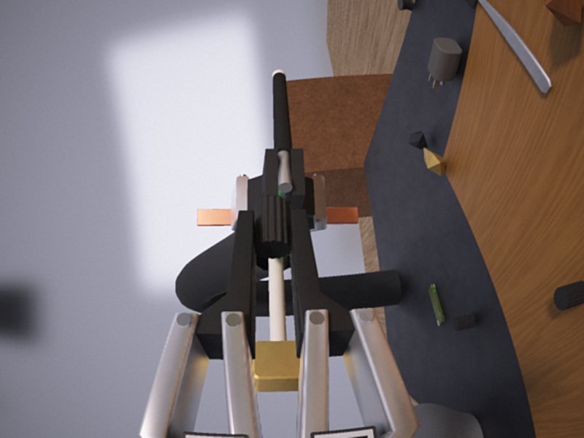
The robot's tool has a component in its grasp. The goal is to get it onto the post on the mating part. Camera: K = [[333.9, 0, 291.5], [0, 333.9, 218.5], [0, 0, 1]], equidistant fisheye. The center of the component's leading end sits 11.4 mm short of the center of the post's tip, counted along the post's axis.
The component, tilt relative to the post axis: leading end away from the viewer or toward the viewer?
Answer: toward
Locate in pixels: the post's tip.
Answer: [285, 187]
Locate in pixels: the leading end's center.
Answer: [272, 206]
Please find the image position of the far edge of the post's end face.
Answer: [285, 192]
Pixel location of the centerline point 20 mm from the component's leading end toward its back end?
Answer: [272, 246]
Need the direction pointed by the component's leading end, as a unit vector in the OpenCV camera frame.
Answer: [-0.04, -0.82, 0.58]
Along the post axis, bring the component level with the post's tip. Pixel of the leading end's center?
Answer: [272, 188]
